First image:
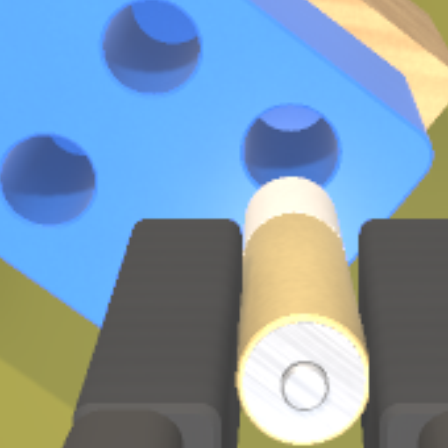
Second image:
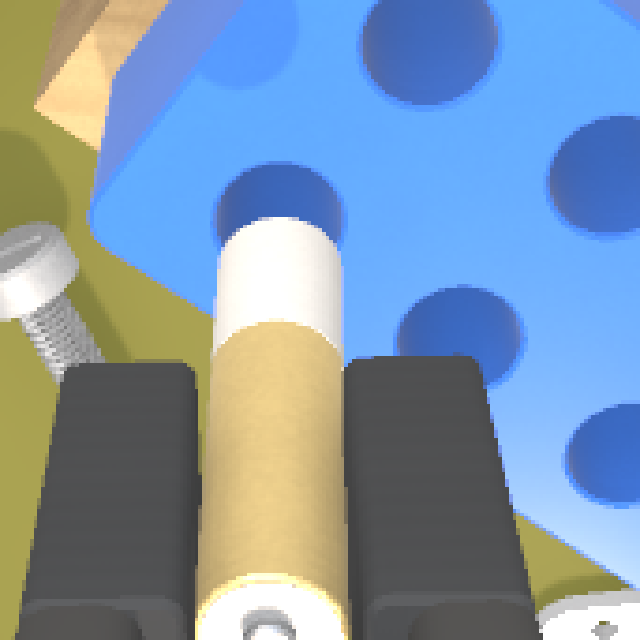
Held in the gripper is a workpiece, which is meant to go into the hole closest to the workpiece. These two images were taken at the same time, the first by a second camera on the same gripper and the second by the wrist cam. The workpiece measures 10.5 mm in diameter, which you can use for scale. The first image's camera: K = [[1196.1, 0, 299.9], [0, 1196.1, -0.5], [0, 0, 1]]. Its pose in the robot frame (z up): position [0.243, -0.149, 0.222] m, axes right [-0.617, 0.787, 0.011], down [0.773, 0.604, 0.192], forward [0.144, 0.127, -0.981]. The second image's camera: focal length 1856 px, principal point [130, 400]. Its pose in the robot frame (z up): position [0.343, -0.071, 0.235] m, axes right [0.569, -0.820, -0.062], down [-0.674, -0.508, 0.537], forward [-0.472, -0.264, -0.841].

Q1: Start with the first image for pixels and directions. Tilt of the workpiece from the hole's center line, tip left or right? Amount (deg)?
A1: 1° left

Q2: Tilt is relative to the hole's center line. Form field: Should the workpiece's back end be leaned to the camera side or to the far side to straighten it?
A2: The back end should be leaned 6° to the far side.

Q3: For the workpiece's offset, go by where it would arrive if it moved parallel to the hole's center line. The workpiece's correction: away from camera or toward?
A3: Toward the camera.

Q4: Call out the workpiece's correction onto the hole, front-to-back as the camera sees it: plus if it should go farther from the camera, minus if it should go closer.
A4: -3.3 mm

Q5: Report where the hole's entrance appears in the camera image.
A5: [290, 152]

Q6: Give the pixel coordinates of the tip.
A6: [290, 221]

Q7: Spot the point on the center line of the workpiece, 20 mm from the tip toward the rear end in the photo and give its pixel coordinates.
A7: [295, 279]

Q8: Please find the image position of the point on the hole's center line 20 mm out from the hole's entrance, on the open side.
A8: [291, 211]

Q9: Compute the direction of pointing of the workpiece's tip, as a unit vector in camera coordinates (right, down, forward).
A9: [-0.03, -0.10, 0.99]

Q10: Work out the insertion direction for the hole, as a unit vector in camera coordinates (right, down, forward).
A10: [-0.01, -0.19, 0.98]

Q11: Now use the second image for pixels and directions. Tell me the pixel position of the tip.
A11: [279, 266]

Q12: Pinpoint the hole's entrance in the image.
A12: [278, 222]

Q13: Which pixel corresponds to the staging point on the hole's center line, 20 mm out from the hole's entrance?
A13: [280, 331]

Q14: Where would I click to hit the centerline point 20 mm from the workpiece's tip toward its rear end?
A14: [276, 412]

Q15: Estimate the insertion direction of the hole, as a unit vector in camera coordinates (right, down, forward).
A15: [0.06, -0.54, 0.84]

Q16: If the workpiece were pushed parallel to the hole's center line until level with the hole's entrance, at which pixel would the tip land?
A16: [278, 191]

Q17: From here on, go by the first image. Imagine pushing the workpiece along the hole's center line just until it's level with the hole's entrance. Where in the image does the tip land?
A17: [290, 177]
